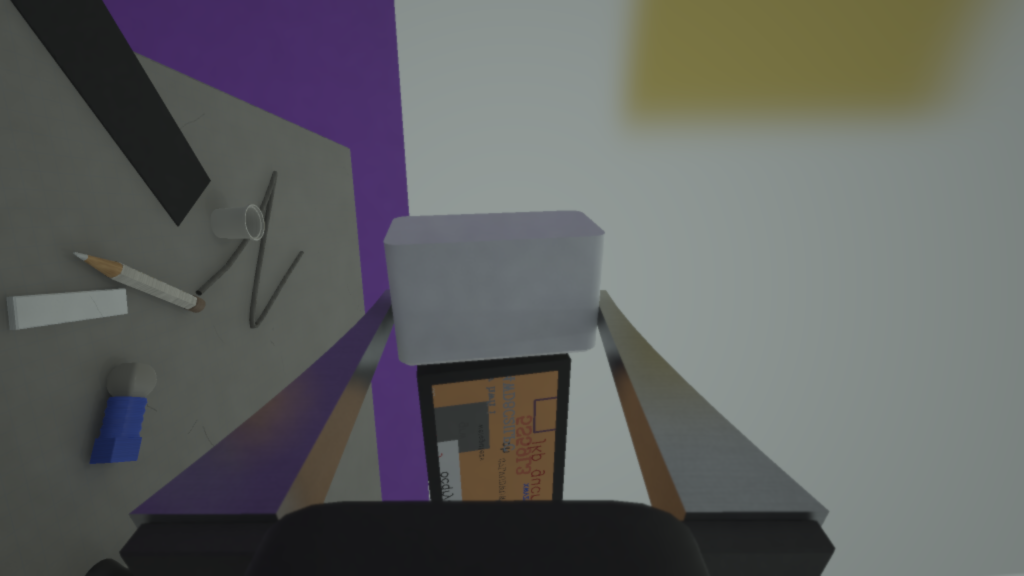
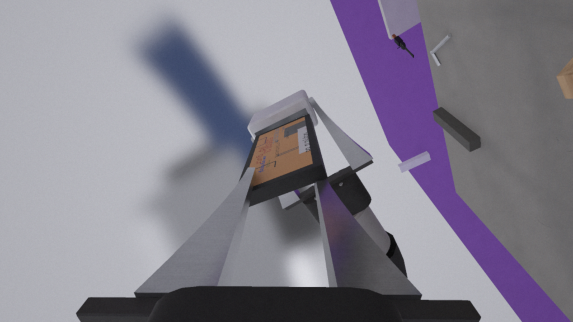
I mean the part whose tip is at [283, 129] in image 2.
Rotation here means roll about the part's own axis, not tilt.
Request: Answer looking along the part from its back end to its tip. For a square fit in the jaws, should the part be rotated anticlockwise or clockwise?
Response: Clockwise

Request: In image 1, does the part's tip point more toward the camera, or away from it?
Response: Toward

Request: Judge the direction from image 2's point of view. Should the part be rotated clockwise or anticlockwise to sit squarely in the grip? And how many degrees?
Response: 24° clockwise

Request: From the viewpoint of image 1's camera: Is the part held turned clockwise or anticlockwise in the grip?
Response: Clockwise
